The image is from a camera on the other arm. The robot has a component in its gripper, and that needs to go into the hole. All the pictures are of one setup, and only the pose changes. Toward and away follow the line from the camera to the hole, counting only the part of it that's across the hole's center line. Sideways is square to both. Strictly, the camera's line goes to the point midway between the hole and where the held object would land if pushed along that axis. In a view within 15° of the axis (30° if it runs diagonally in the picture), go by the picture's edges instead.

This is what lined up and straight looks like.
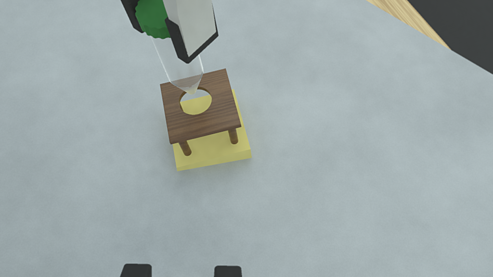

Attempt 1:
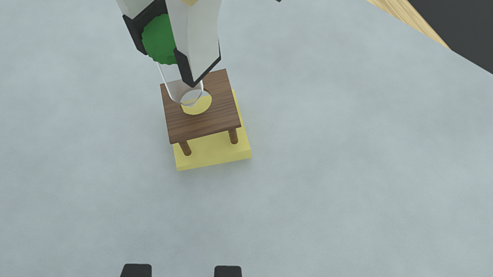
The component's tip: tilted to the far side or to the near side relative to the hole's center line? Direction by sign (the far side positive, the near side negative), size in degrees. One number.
4
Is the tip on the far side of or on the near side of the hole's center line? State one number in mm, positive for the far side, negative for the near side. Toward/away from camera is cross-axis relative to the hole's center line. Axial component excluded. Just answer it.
-2.0
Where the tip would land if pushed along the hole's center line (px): [190, 104]
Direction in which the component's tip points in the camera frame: [0.02, 0.41, 0.91]
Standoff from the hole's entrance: 0.3 mm

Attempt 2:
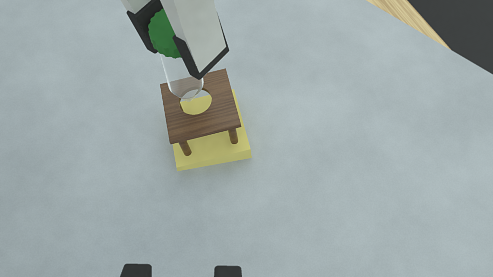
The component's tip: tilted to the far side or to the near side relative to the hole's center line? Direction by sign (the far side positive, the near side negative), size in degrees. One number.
6
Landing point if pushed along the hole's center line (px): [189, 100]
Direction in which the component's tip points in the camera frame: [-0.05, 0.40, 0.91]
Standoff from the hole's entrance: 2.8 mm

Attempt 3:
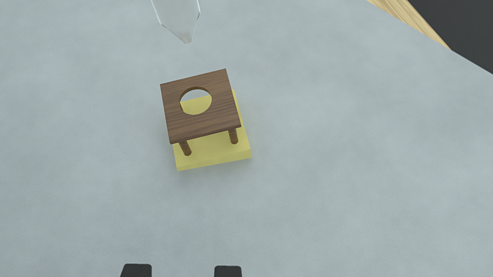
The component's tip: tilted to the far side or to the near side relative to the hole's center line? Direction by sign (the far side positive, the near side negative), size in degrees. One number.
0
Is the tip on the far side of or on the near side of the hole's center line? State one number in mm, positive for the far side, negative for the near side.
2.0
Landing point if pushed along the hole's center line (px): [203, 94]
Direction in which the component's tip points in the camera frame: [0.08, 0.46, 0.89]
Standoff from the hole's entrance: 47.4 mm

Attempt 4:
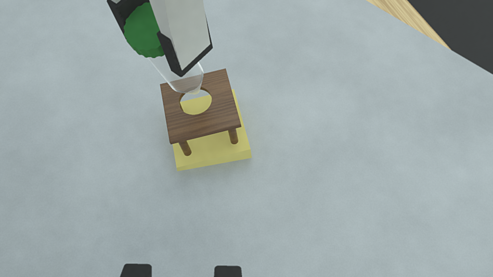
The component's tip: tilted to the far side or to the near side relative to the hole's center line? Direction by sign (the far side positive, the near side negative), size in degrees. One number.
6
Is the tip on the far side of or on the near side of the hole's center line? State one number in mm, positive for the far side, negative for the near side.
-1.4
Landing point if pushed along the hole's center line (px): [199, 101]
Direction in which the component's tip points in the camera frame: [0.18, 0.32, 0.93]
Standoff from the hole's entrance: 10.9 mm

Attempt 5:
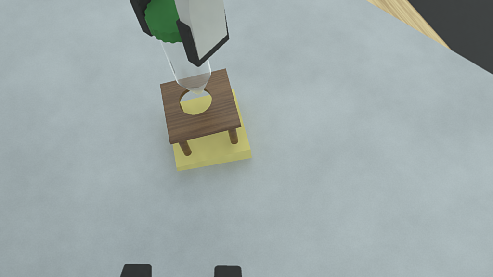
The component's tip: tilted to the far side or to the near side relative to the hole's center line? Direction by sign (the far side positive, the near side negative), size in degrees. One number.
2
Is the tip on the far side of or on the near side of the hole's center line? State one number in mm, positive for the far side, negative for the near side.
-1.9
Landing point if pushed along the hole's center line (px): [201, 100]
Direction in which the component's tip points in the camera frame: [0.06, 0.43, 0.90]
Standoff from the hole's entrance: 10.3 mm

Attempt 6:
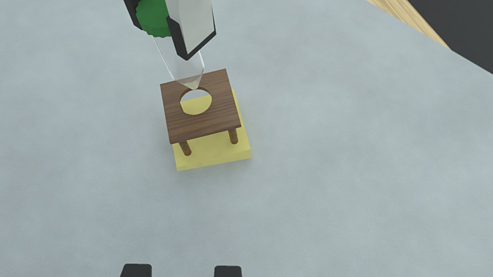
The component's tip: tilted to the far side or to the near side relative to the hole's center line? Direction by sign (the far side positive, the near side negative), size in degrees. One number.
1
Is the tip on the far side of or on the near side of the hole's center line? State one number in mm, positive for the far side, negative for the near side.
6.4
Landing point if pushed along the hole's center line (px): [195, 90]
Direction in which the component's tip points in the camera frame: [0.11, 0.44, 0.89]
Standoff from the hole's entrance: 4.7 mm
